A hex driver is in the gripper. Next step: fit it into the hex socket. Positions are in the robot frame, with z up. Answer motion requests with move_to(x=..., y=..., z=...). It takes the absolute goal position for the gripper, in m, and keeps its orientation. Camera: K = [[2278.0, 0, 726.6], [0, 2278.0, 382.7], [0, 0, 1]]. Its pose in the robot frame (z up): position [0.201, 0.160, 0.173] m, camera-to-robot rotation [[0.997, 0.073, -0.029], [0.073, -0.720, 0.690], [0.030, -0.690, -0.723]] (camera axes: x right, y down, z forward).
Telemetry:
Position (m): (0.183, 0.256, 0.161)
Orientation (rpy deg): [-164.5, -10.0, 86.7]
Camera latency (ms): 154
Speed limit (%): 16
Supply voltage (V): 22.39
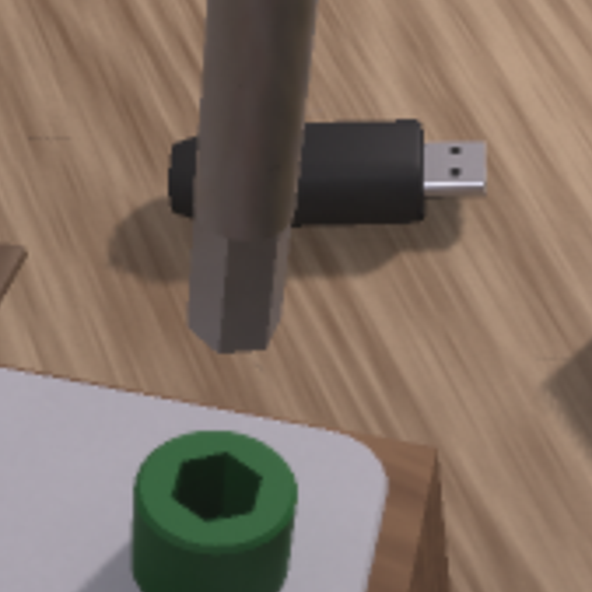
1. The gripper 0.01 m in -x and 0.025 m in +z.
move_to(x=0.173, y=0.256, z=0.186)
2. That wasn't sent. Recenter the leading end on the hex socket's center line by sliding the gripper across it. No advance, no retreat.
move_to(x=0.183, y=0.256, z=0.161)
